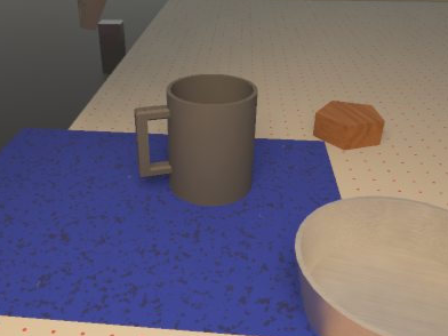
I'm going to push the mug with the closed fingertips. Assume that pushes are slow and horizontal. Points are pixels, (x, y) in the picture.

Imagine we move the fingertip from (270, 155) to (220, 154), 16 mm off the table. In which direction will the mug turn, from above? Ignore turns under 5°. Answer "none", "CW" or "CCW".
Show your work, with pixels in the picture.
In the picture, it goes mostly left.
The center of mass is at (204, 145). Projected to the push's height, it's at (204, 169).
The push's line passes above the center of mass.
Pushing left, above the center of mass, turns it counterclockwise.
Answer: CCW
